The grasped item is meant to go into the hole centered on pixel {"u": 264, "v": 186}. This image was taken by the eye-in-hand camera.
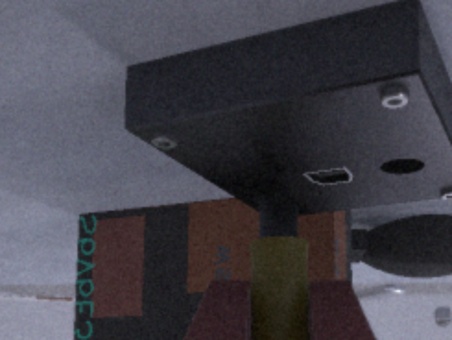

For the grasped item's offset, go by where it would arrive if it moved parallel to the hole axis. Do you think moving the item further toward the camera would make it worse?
Yes
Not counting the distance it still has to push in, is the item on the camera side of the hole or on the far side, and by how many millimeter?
On the camera side, 5.0 mm.
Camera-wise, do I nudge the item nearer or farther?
farther
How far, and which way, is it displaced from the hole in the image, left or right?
3.1 mm right
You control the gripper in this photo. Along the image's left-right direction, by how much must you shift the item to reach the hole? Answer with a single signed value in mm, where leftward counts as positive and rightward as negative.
+3.1 mm
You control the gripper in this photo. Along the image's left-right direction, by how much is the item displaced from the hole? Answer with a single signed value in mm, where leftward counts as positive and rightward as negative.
-3.1 mm
